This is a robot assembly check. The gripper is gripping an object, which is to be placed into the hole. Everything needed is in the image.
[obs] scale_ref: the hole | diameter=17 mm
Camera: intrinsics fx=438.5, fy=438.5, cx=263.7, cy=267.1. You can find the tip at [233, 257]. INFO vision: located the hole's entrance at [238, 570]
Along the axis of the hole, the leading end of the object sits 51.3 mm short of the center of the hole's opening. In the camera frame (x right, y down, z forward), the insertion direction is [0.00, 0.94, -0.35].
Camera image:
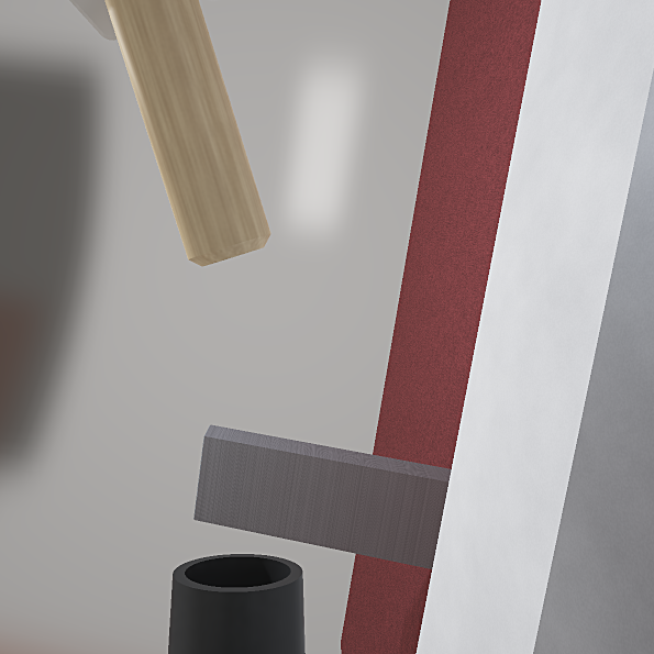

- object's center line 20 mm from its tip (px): [200, 152]
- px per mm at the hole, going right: 6.2
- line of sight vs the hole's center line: 76°
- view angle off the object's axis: 90°
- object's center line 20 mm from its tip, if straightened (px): [235, 165]
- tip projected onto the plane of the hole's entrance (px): [225, 586]
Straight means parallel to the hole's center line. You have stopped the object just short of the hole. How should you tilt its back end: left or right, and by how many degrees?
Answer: Right, 19°
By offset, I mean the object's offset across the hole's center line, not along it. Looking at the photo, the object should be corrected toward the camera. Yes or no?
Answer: No
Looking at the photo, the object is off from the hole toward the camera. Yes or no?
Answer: Yes
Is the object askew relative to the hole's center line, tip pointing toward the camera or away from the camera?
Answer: away
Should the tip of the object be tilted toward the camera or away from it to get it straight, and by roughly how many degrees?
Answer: Toward the camera, 23°
